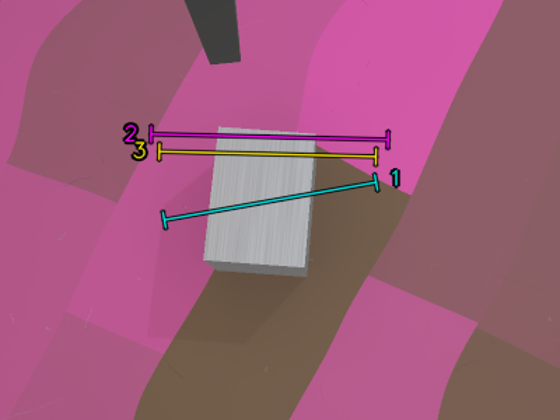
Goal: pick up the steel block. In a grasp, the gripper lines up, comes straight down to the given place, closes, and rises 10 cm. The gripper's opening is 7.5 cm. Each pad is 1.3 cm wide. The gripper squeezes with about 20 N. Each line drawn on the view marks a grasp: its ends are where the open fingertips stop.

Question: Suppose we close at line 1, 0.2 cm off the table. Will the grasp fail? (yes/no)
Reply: no
